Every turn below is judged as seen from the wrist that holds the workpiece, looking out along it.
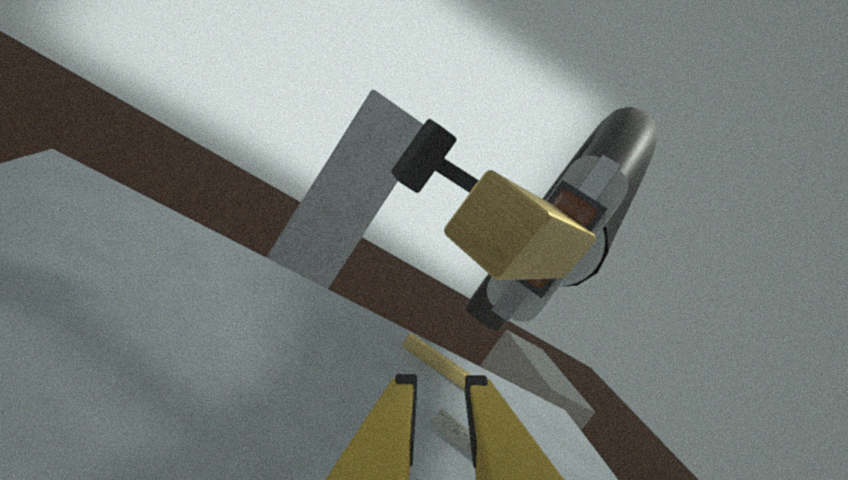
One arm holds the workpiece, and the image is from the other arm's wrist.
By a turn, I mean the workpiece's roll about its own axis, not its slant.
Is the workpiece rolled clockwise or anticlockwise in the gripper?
anticlockwise

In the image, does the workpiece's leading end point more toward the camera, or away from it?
toward
